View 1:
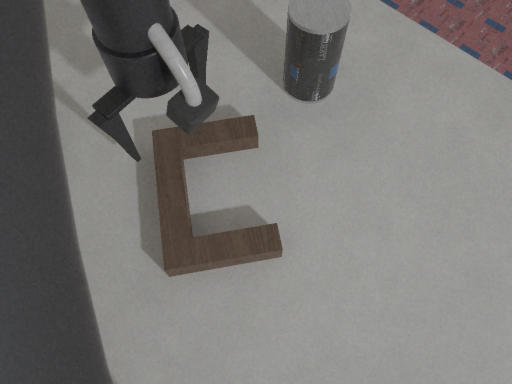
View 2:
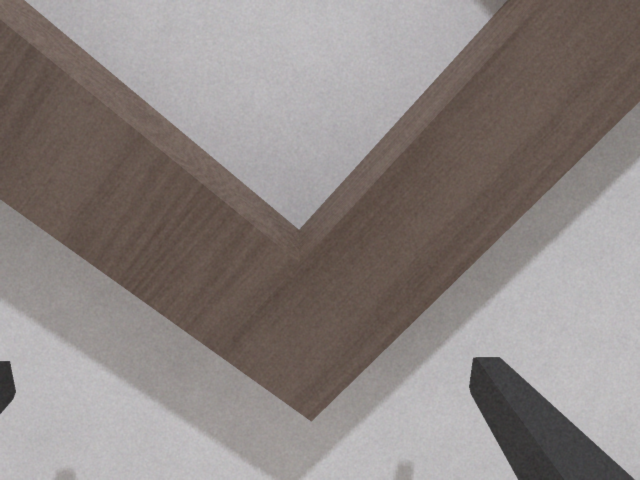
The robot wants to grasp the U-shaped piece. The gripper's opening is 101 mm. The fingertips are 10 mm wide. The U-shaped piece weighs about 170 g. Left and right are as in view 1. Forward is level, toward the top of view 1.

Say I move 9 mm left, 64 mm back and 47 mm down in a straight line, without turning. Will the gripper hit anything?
Yes.
